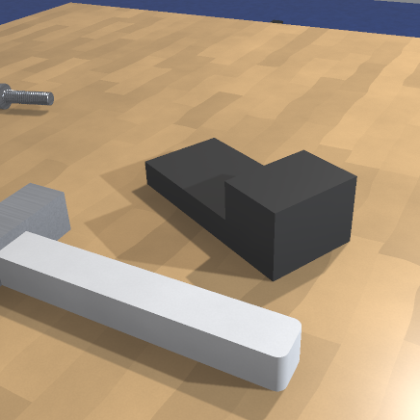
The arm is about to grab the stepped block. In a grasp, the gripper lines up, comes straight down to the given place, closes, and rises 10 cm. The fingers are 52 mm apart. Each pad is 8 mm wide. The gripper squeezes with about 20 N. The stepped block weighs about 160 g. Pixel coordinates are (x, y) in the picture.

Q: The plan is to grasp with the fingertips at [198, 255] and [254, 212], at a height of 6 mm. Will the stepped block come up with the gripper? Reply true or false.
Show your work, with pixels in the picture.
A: Way in: a finger hits the stepped block at [260, 197].
Answer: false
